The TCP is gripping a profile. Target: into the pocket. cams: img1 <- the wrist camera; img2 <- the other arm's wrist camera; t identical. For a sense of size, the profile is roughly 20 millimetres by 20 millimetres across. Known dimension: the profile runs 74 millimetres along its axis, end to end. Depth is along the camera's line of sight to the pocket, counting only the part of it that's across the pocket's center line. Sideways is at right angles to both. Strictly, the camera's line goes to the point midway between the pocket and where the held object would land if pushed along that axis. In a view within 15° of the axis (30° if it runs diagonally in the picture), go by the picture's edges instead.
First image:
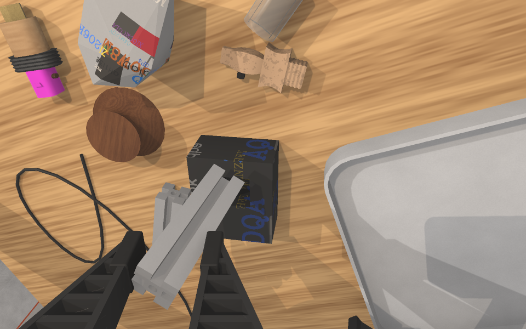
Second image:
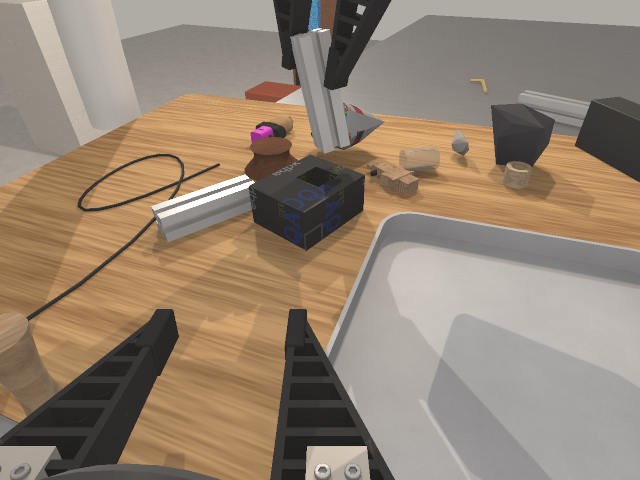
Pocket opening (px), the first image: [233, 192]
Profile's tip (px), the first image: [223, 183]
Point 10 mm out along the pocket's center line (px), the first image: [229, 201]
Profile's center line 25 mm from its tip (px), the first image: [204, 212]
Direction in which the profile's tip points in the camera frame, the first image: [0.33, -0.57, 0.76]
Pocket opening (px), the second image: [317, 176]
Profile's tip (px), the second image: [332, 145]
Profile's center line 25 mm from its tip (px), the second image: [325, 111]
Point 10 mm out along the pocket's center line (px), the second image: [316, 163]
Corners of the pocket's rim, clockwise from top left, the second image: [296, 177], [316, 166], [338, 175], [318, 187]
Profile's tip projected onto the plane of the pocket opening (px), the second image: [332, 167]
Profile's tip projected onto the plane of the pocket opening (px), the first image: [230, 168]
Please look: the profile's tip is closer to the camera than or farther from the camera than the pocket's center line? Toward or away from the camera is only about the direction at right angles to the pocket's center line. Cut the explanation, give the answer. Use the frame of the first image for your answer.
Closer
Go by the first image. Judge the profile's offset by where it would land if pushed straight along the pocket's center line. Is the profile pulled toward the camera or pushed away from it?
pulled
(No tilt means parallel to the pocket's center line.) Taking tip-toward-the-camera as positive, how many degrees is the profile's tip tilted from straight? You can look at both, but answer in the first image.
8 degrees
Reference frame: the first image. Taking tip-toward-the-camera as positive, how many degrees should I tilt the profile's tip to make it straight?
-8 degrees
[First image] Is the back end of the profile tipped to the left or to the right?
left
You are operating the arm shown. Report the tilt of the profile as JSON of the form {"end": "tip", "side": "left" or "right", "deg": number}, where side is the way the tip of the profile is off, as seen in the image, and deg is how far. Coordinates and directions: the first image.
{"end": "tip", "side": "right", "deg": 7}
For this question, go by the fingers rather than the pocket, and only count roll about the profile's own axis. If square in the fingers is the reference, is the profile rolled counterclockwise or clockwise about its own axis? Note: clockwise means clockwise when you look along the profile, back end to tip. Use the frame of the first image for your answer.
Clockwise
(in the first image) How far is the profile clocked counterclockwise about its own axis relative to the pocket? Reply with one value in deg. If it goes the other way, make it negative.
-27
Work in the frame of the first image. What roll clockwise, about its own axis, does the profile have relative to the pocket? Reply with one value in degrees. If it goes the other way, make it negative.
27
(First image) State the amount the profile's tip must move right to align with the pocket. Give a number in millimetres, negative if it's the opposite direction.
7.3
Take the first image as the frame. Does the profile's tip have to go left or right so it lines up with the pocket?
Right
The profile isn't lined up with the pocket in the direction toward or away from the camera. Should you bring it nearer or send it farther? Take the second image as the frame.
Nearer
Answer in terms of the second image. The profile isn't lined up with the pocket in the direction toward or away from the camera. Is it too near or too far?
Too far
